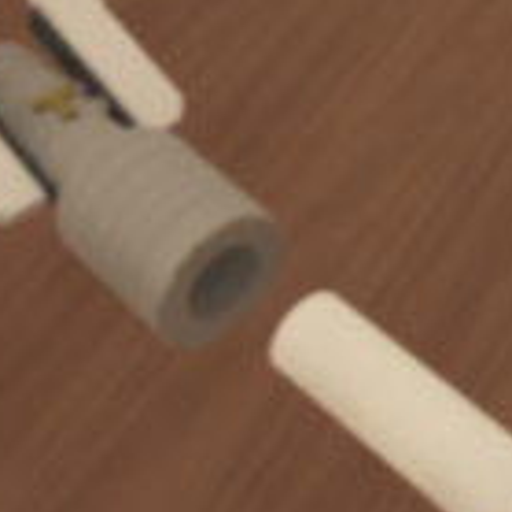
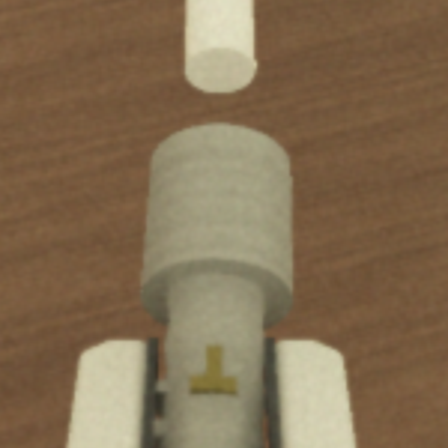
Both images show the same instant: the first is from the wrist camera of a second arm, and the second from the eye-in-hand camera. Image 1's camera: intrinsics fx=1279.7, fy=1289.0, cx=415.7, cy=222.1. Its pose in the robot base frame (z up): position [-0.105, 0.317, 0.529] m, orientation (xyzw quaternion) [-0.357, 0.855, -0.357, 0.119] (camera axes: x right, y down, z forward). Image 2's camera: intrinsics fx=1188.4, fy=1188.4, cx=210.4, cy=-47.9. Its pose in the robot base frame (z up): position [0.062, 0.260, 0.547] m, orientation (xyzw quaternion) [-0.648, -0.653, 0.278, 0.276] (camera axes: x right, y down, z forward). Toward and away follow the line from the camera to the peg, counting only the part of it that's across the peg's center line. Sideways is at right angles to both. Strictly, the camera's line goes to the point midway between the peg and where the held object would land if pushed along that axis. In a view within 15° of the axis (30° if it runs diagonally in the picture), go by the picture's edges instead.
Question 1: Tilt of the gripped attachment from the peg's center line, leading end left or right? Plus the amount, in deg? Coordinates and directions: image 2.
2° right
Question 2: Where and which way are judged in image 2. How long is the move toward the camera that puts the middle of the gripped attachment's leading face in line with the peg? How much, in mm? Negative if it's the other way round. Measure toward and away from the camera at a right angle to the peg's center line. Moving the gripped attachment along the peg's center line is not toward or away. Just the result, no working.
3.3
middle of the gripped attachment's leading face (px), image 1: [224, 282]
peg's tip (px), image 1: [305, 330]
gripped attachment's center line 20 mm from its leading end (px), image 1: [117, 187]
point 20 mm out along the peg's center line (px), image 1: [182, 228]
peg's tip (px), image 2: [219, 70]
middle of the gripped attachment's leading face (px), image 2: [220, 165]
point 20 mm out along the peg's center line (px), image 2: [220, 196]
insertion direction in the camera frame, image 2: [0.00, -0.69, 0.72]
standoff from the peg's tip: 13.1 mm
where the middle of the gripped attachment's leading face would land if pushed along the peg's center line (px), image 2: [220, 86]
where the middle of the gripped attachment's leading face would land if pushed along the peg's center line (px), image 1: [305, 350]
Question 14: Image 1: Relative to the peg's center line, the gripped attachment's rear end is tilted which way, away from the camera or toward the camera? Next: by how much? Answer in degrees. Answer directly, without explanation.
1° away
